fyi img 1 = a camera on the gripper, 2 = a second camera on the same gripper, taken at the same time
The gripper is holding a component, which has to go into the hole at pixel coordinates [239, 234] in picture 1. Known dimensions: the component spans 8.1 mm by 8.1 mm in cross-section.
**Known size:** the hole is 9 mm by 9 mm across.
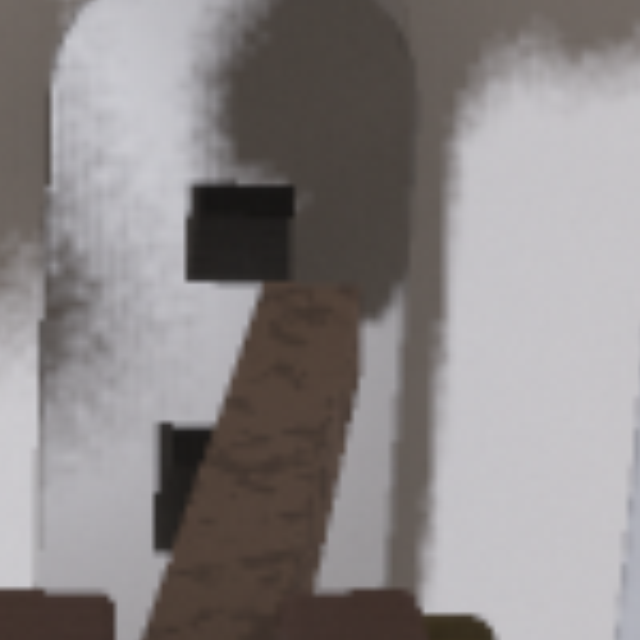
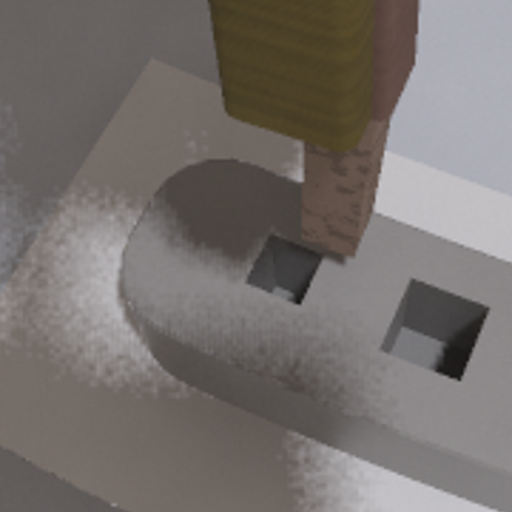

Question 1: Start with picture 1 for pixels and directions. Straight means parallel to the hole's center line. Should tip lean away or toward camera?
away

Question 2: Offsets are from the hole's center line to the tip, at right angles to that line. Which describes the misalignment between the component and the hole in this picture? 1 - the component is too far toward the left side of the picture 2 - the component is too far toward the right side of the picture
2

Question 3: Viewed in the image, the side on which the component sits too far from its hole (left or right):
Right

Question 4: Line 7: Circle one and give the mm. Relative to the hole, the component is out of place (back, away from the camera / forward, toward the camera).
Back, away from the camera, 5.1 mm

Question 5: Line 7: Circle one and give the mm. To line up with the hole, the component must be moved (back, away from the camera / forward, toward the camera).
Forward, toward the camera, 5.1 mm

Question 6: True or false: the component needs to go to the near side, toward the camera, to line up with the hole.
True

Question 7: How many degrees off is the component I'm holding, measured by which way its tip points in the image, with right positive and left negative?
4°

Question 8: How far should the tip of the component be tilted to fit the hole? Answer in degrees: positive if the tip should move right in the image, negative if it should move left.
-4°
